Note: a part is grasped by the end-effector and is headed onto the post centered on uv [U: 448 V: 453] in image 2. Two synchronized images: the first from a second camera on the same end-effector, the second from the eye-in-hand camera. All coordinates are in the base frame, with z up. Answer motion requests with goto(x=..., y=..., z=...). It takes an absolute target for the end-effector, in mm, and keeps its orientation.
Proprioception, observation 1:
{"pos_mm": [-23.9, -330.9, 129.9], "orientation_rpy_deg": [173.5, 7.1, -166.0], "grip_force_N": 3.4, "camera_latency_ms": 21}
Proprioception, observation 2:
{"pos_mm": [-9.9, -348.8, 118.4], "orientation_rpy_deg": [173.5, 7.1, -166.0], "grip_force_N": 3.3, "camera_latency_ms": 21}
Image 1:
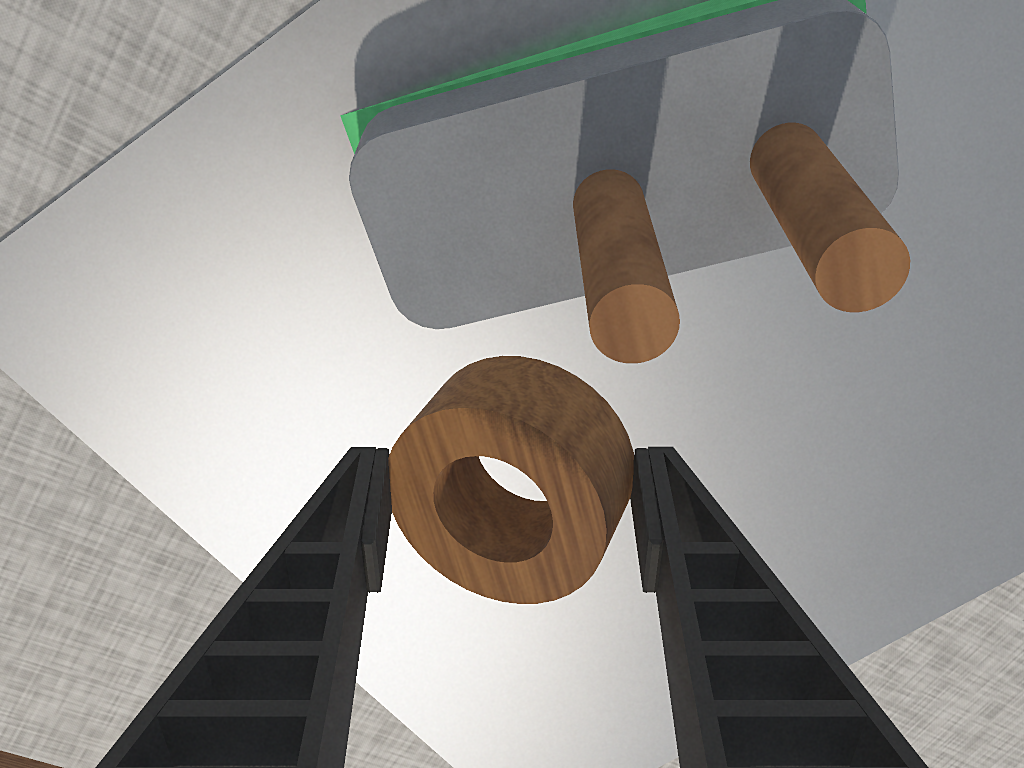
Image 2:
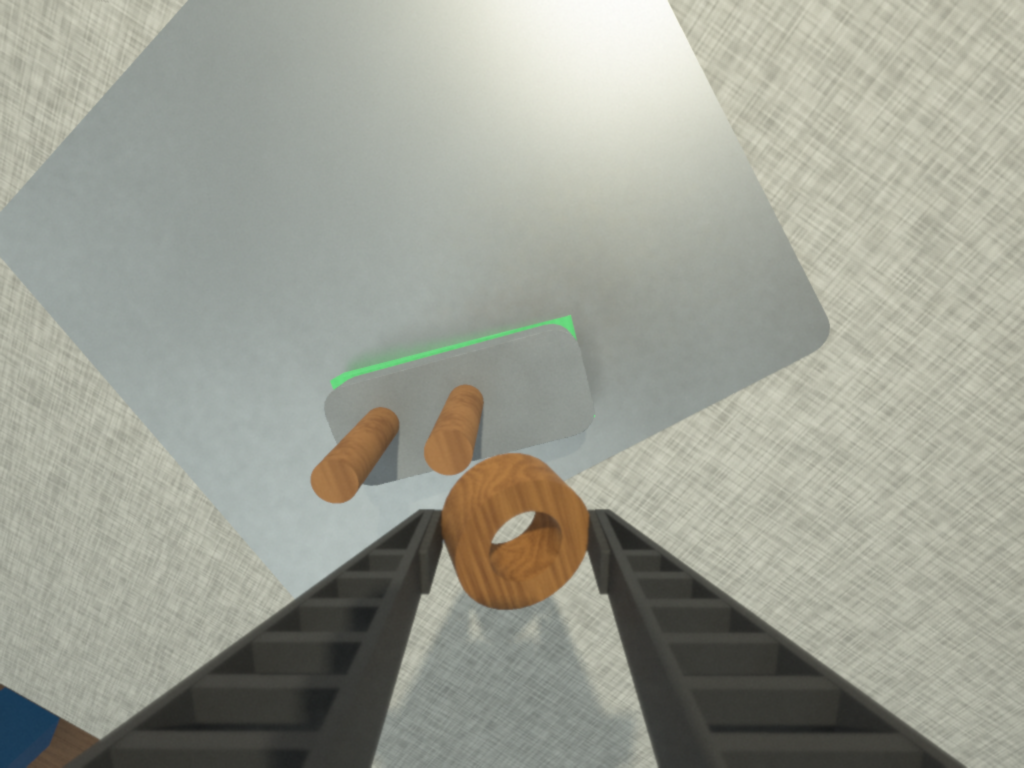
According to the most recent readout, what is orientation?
[173.5, 7.1, -166.0]

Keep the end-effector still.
goto(x=-9.9, y=-348.8, z=118.4)
